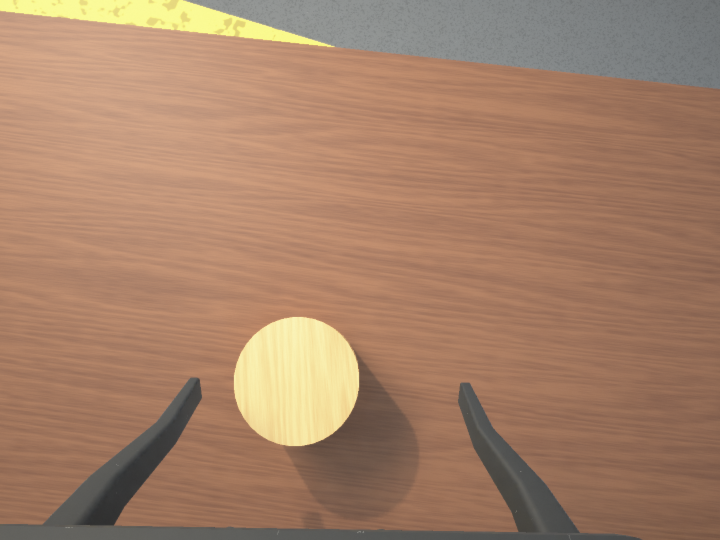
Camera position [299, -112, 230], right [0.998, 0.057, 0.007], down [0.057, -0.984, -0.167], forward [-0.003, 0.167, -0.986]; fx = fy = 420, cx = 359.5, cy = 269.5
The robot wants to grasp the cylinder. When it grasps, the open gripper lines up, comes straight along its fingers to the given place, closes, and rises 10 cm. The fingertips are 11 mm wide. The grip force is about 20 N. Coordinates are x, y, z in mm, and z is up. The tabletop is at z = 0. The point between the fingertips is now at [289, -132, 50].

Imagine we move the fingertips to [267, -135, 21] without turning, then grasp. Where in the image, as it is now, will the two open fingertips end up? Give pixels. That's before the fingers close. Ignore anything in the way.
[177, 385] and [399, 389]

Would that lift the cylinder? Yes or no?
Yes

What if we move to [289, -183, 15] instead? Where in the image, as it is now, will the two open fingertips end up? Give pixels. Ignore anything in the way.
[215, 489] and [439, 493]

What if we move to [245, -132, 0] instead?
[152, 373] and [353, 376]

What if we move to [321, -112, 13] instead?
[295, 343] and [505, 347]
